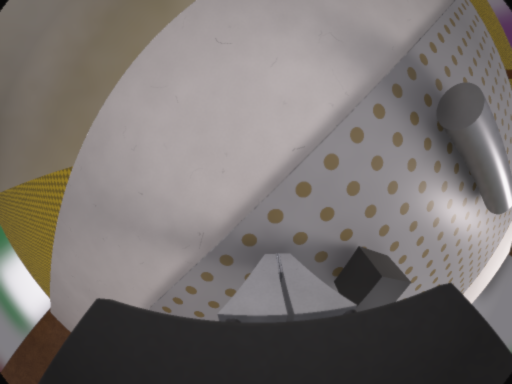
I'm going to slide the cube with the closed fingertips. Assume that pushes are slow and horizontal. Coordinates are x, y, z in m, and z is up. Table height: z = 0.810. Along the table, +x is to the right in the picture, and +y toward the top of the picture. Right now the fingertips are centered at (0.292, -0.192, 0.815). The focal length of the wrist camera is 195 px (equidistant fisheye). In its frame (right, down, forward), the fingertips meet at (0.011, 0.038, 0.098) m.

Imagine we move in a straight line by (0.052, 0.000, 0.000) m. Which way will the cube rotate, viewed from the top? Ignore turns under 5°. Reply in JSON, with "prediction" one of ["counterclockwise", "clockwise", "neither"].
{"prediction": "clockwise"}

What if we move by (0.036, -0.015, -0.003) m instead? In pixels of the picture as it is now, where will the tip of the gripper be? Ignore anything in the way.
(332, 275)

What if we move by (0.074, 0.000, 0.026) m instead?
(413, 277)
